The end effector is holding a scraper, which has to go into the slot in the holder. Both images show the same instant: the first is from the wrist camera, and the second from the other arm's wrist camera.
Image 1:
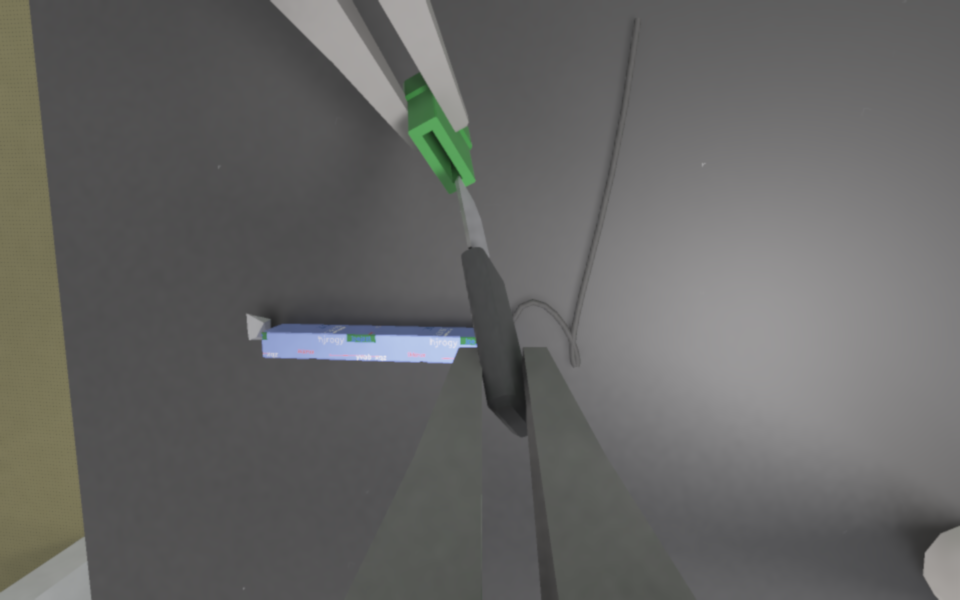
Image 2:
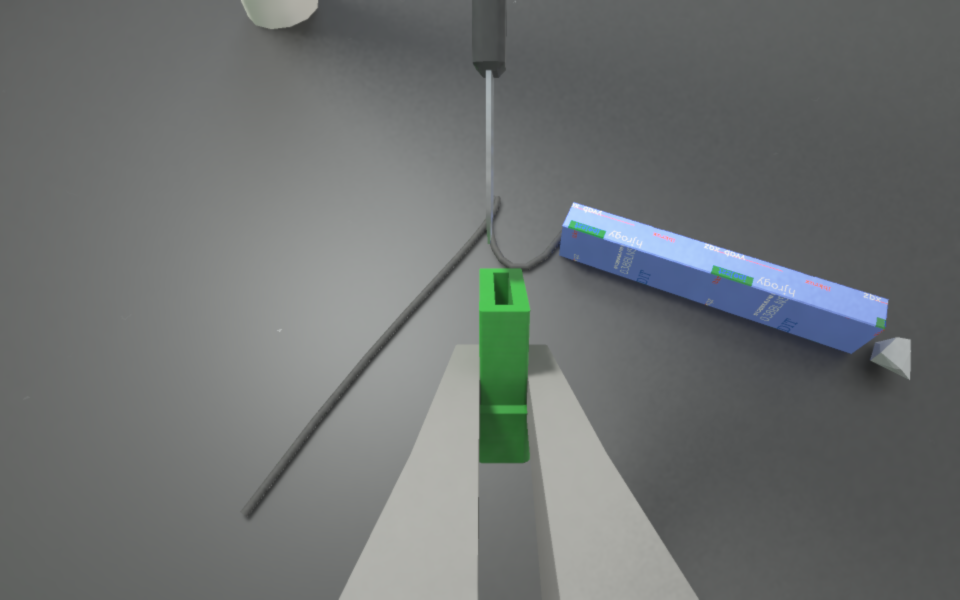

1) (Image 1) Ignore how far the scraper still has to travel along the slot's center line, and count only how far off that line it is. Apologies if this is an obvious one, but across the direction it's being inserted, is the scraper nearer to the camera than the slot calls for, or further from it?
further
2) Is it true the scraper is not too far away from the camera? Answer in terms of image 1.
No
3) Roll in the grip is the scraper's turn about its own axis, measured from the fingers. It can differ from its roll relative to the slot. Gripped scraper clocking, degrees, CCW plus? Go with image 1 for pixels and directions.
+23°
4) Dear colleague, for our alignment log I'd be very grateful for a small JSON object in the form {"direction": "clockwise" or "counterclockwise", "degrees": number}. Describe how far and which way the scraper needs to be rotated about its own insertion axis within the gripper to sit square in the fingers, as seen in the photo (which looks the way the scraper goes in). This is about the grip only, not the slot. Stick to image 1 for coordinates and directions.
{"direction": "clockwise", "degrees": 23}
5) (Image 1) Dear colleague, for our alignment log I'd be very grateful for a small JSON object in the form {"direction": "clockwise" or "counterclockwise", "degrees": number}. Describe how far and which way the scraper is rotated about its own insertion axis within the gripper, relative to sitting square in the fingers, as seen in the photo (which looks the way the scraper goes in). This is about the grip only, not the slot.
{"direction": "counterclockwise", "degrees": 23}
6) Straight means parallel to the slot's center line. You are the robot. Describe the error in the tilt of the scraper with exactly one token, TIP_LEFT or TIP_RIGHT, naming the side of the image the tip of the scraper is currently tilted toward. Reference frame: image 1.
TIP_LEFT
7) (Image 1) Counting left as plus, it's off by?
-7.3 mm
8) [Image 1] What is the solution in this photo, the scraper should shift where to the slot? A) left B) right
A
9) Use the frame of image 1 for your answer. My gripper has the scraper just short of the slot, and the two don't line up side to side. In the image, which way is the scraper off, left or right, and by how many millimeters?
Right, 7.3 mm
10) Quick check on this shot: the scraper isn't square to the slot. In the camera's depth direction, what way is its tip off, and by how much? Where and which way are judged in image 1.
Toward the camera, 4°
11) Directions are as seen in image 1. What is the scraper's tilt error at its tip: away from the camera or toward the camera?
The tip is off by 4° toward the camera.
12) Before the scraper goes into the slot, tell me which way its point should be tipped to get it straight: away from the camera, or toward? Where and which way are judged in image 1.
Away
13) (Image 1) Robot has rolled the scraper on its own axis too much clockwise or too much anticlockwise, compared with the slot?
clockwise
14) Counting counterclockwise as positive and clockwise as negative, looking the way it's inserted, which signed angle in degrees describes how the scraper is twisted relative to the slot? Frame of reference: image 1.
-3°
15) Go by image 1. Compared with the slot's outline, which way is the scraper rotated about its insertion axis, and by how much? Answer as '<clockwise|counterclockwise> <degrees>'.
clockwise 3
